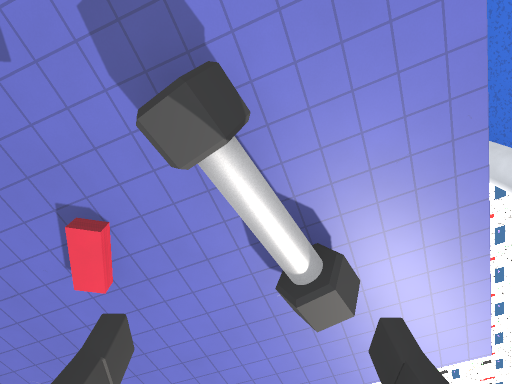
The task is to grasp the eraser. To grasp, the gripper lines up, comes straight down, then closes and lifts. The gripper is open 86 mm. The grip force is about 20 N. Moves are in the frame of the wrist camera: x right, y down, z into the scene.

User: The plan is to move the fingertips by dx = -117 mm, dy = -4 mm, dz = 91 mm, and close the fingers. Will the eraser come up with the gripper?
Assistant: Yes

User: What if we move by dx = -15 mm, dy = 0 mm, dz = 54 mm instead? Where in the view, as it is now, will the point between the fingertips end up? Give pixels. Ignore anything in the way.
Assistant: (228, 282)

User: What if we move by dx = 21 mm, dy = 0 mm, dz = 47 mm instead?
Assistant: (294, 286)
